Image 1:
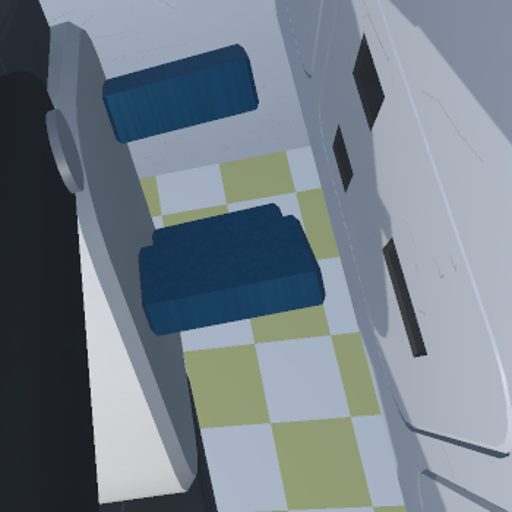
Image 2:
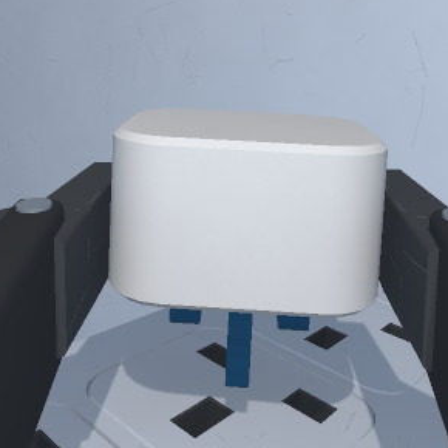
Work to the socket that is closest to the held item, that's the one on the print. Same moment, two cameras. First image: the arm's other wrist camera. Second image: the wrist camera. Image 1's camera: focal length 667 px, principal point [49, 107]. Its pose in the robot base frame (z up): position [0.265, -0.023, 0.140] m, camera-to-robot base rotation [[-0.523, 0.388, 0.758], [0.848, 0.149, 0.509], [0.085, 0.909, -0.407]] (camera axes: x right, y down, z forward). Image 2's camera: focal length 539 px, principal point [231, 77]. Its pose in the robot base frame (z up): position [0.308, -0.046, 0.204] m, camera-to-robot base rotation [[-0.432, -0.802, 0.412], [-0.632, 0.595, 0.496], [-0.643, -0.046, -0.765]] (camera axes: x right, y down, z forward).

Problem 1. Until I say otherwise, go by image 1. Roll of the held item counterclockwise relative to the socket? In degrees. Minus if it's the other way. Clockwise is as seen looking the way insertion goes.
39

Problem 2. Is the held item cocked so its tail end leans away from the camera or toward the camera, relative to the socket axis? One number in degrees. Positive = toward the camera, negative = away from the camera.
1

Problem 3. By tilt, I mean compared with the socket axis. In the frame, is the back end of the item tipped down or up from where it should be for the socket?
down

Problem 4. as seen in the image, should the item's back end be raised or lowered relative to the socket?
it should be raised.

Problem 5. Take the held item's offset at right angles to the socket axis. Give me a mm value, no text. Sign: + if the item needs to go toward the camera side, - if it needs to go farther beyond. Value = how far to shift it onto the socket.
1.9

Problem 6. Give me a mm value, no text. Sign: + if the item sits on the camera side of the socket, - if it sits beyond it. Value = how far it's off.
-1.9

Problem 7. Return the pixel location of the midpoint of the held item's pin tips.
[291, 207]

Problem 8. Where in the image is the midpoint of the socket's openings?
[379, 218]

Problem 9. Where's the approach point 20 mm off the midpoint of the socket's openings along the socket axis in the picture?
[172, 248]

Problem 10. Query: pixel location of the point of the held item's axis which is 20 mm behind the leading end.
[103, 249]

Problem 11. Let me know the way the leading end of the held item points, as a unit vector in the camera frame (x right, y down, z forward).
[0.95, -0.26, -0.20]

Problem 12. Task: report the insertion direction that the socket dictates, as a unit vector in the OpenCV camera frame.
[0.95, -0.19, -0.23]

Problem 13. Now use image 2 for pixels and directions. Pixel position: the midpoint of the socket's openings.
[230, 398]

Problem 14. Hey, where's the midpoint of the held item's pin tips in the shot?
[238, 349]

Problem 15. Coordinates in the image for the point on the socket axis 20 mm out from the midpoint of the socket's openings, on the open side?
[241, 290]

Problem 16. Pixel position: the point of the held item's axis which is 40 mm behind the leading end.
[248, 139]

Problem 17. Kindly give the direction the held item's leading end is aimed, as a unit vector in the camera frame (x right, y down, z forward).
[-0.05, 1.00, 0.07]

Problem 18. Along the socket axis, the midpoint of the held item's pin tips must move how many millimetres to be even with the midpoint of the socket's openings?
7.6 mm

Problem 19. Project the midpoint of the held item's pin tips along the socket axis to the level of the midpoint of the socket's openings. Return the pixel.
[234, 389]

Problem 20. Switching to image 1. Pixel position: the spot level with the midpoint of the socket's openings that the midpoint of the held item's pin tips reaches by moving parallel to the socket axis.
[370, 195]

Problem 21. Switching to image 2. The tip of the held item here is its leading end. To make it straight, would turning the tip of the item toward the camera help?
Yes

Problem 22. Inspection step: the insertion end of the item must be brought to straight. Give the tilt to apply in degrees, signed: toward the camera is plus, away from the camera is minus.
3°
